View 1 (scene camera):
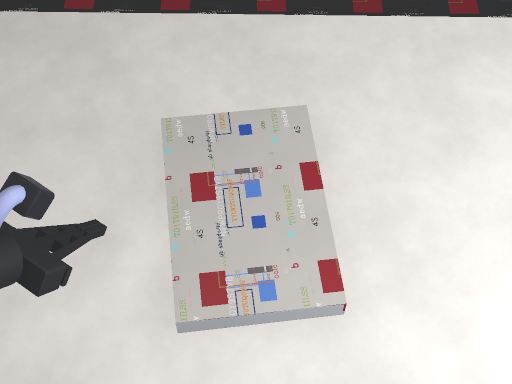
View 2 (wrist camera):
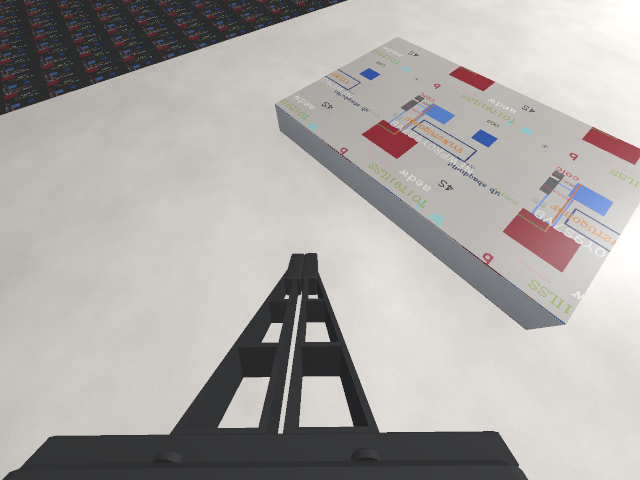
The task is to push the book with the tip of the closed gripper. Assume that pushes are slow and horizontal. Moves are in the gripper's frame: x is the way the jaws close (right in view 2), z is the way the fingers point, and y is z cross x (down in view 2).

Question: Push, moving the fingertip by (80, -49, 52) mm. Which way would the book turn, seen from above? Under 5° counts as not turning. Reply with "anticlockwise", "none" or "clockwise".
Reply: none

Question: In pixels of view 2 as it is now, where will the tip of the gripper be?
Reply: (417, 167)

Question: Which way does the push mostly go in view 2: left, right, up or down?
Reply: right

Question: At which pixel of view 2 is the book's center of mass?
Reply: (444, 143)

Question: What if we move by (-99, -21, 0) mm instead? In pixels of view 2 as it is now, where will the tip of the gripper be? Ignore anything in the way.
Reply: (127, 230)
